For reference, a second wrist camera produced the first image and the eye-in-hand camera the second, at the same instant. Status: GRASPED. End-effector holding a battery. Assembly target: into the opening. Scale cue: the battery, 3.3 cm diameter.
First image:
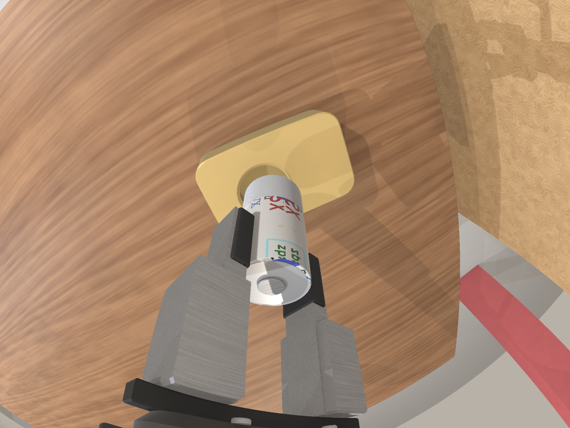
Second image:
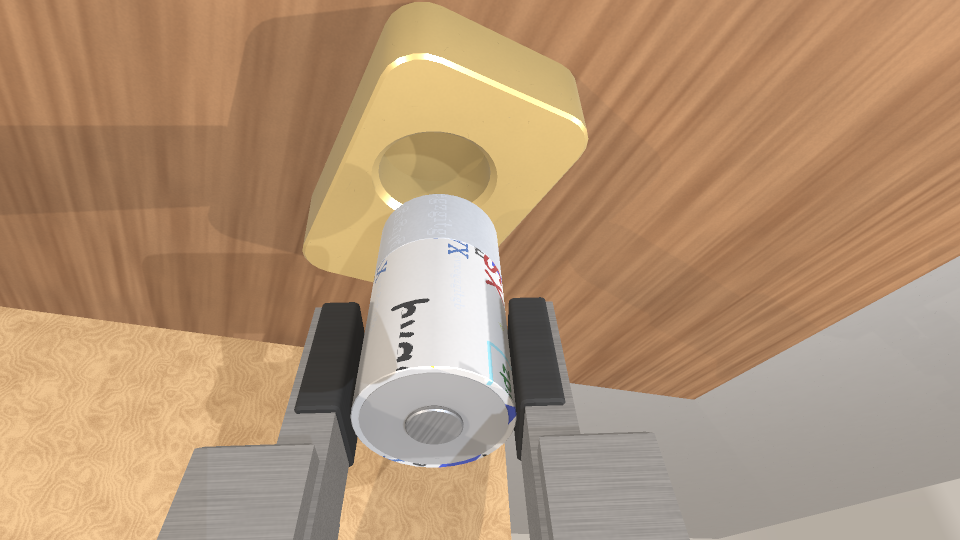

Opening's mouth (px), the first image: [265, 191]
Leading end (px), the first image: [272, 199]
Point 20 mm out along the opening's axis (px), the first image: [270, 202]
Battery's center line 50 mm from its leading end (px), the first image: [271, 265]
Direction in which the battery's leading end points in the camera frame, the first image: [-0.04, -0.62, 0.78]
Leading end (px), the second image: [439, 243]
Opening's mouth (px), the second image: [434, 180]
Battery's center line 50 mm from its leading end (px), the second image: [435, 379]
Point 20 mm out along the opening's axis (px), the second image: [434, 231]
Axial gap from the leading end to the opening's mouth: 22 mm
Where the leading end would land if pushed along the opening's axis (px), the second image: [439, 186]
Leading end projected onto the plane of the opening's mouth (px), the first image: [267, 186]
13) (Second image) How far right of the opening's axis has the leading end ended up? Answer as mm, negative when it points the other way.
1
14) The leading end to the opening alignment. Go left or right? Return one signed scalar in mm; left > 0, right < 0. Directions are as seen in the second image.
1
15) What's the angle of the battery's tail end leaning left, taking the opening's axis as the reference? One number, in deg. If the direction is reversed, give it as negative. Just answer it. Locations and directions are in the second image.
1.3
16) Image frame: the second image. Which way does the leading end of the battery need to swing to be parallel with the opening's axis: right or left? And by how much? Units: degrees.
Left, 1.3°
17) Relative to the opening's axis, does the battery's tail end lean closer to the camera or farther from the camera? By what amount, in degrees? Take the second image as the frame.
Closer, 16.4°
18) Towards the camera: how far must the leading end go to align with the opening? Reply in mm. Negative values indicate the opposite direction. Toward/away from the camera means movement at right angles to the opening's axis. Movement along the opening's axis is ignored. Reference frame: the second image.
3
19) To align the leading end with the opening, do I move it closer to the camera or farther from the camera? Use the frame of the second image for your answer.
Closer
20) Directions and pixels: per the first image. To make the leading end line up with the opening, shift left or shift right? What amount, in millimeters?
Left, 2 mm
